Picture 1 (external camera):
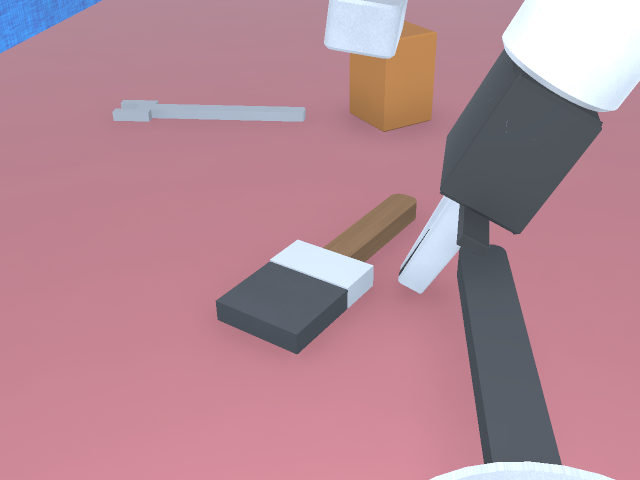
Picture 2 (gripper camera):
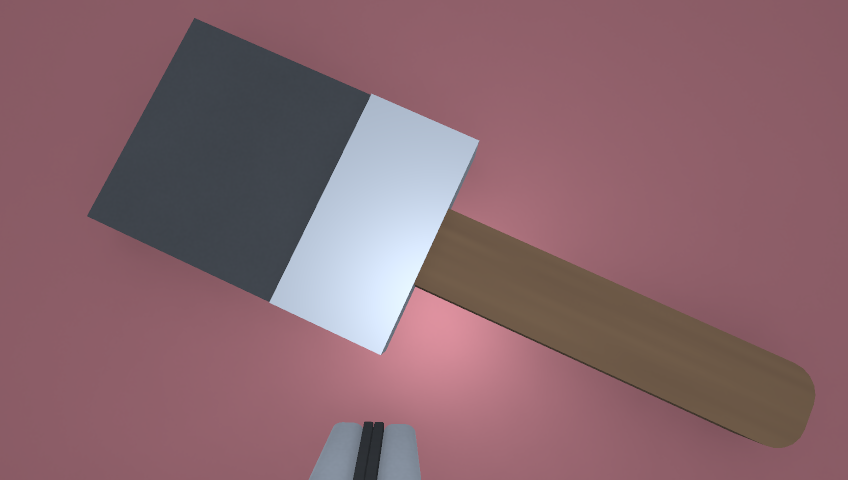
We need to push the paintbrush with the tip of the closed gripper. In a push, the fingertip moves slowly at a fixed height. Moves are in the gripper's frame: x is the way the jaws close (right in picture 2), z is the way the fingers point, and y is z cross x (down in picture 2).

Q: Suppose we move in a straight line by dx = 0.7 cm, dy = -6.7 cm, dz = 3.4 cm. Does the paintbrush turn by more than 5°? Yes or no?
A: No
